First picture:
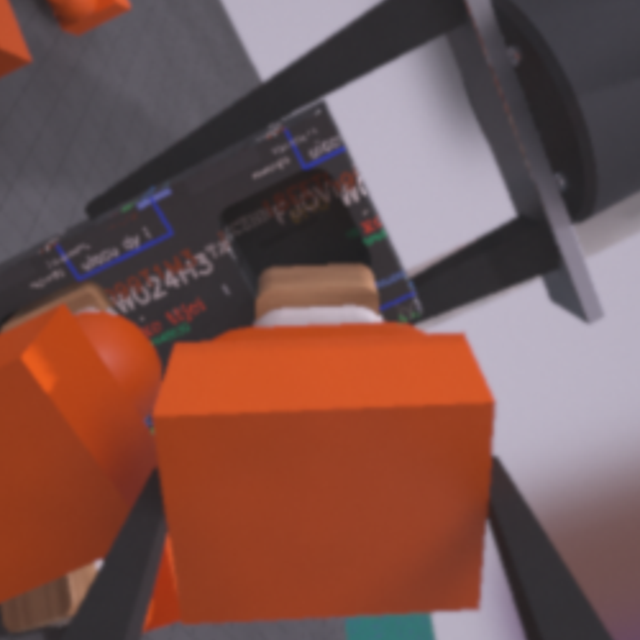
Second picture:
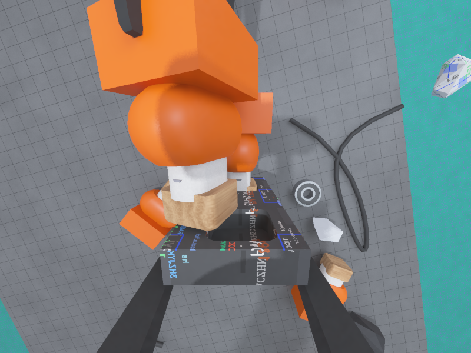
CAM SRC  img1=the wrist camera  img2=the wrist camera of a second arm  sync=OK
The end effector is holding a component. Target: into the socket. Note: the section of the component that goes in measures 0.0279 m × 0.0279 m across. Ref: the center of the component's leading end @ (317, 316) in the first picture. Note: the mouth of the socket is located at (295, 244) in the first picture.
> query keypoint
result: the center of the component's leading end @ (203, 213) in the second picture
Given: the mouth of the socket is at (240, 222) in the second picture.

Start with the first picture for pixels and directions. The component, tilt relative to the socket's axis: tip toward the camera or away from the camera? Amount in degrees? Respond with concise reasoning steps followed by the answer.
If it were straight, the component would be seen about 23° from end-on
It's seen about 24° from end-on
Its back end leans 24 - 23 = 1° away from the camera, so its tip points toward the camera
Answer: toward, 1°

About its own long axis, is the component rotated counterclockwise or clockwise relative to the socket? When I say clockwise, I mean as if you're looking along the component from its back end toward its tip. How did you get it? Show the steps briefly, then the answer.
Across its tip, its midline runs from (264, 318) to (370, 314)
Matched to the socket, that would run from (270, 338) to (365, 294)
So it's rolled about 24° clockwise
Answer: clockwise

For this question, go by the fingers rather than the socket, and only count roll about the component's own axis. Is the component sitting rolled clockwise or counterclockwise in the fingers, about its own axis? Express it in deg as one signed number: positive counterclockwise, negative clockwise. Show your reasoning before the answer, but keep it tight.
Across its tip, its midline runs from (264, 318) to (370, 314)
Square in the fingers, that would run from (264, 318) to (370, 314)
So it's rolled about 0°
Answer: 0

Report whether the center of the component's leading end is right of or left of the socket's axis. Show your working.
Tip at (317, 316), socket at (295, 244)
Gap along the axis ≈ 3.1 mm
Pushed straight in, it lands at (317, 311)
Its miss has a component of 22.9 px right
Scale that way ≈ 4.02 px/mm
Offset = 22.9 / 4.02 = 5.7 mm
Answer: right

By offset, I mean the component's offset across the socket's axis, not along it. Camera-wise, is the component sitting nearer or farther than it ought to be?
farther

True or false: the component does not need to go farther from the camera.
True
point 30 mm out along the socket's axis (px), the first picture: (292, 287)
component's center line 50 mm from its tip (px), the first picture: (323, 423)
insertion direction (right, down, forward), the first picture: [-0.03, -0.40, 0.91]
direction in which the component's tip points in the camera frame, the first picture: [-0.04, -0.43, 0.90]
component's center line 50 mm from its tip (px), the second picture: (195, 107)
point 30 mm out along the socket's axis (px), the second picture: (241, 161)
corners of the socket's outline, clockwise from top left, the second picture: (212, 209), (267, 209), (280, 240), (203, 240)
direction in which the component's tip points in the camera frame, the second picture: [0.03, 0.97, 0.23]
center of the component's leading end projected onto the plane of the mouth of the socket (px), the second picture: (204, 219)

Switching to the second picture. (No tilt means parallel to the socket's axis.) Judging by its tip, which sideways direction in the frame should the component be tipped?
Left
